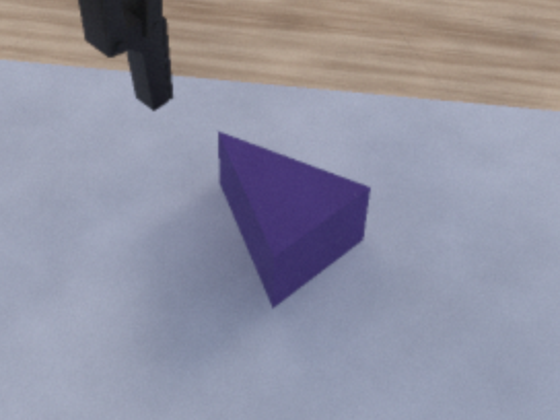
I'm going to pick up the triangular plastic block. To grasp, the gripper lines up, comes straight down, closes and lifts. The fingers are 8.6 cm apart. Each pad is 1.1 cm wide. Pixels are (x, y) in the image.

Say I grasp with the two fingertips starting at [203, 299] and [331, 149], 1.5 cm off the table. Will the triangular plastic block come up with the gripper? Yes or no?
Yes
